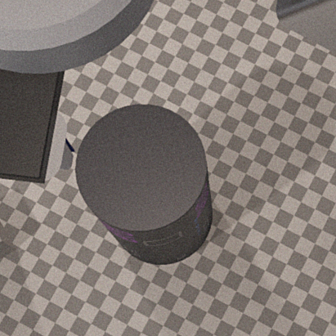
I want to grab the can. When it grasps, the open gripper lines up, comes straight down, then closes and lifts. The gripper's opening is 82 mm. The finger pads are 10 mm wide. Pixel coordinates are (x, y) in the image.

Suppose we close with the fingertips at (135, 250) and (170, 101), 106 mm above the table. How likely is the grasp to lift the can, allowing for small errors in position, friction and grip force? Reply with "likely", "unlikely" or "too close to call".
likely
